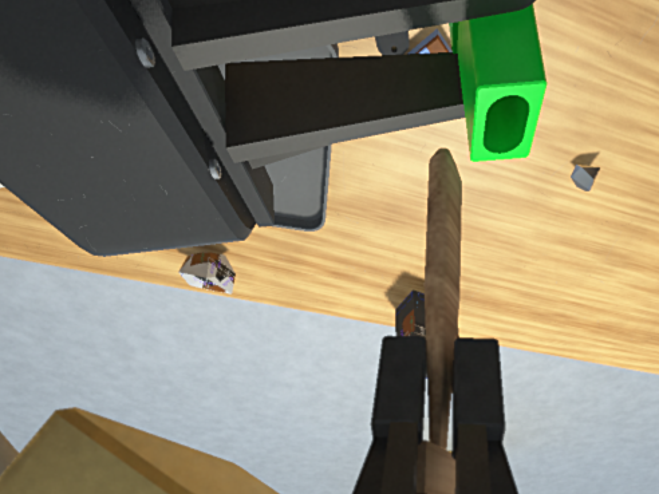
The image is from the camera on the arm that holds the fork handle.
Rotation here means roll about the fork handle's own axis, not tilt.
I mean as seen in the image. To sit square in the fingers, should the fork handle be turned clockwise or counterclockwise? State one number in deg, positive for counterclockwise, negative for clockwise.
-20
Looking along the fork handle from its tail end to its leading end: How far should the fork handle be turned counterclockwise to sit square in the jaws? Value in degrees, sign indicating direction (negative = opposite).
-20
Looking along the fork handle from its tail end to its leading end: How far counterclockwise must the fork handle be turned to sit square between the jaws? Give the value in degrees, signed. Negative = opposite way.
-20
